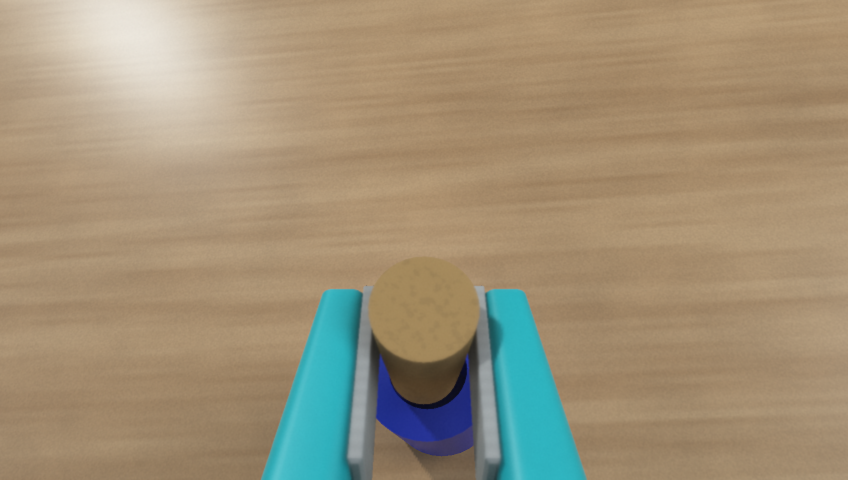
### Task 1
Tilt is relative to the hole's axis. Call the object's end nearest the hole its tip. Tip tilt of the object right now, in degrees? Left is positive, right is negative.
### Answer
+6°
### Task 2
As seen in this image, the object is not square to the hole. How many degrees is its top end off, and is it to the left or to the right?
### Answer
6 degrees, to the right
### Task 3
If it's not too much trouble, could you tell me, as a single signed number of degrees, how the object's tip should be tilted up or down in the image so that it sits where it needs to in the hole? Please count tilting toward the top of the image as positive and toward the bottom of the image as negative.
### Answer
+3°
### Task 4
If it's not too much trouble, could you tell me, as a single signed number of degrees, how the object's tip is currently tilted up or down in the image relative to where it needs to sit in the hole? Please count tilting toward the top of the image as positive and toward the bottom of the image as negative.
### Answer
-3°
